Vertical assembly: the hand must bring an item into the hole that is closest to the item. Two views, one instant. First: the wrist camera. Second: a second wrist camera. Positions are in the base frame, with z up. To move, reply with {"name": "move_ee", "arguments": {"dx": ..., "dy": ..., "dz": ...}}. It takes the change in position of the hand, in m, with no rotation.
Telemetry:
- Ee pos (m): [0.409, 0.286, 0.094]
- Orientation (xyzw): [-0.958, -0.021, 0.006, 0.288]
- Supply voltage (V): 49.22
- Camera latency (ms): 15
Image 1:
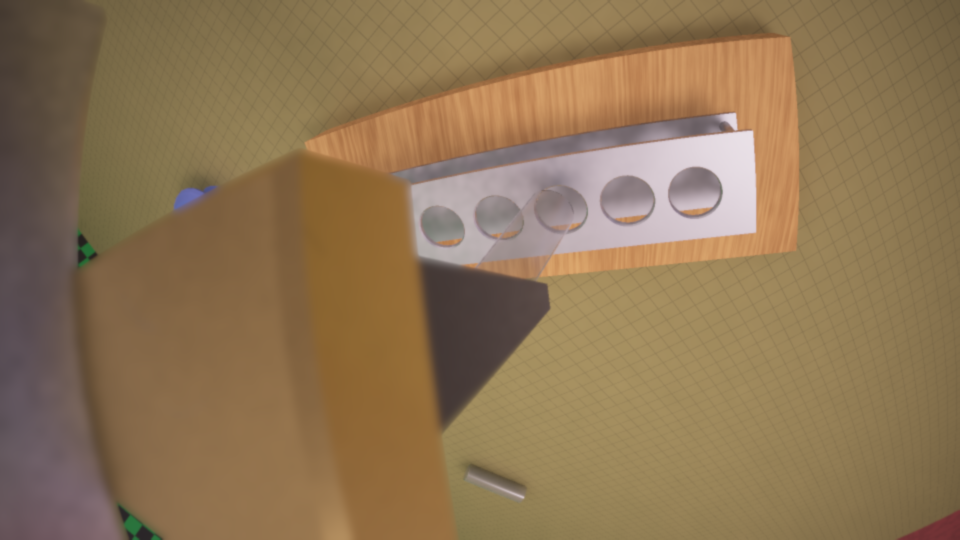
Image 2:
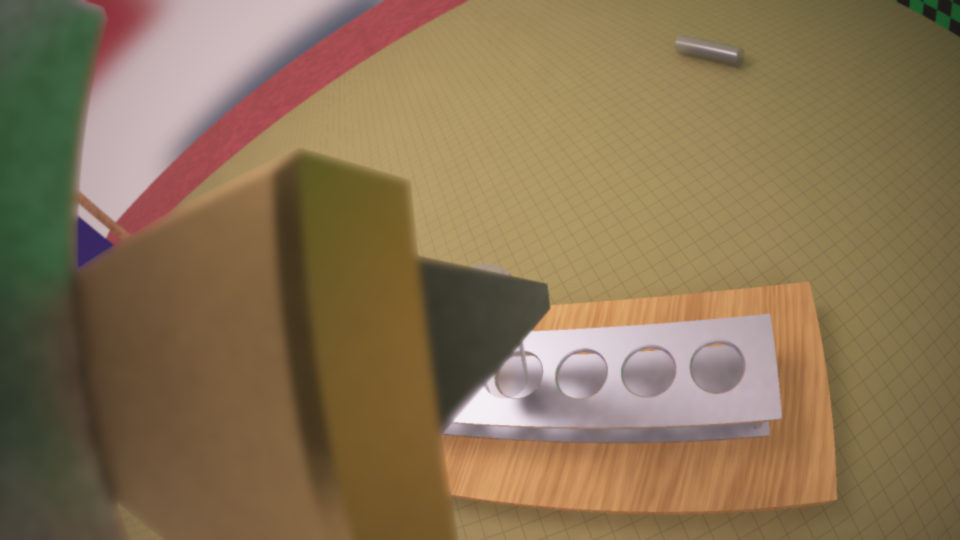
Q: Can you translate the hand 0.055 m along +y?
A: {"name": "move_ee", "arguments": {"dx": 0.000, "dy": 0.055, "dz": 0.000}}
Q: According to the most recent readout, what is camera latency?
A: 15 ms
